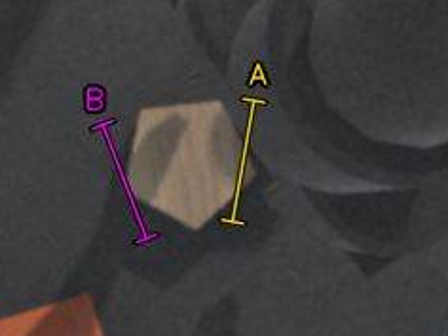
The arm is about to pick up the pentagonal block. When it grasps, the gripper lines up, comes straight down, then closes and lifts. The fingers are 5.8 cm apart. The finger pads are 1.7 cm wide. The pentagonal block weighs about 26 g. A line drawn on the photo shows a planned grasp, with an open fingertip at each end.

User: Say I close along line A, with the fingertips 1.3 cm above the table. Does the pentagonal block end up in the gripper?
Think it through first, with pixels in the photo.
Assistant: Open fingertips: (232, 221) and (253, 100)
Way in: clear.
The fingers overlap it by 0.5 cm from their tips.
They meet a corner or a slope.
That's too steep for friction to hold.
Answer: No
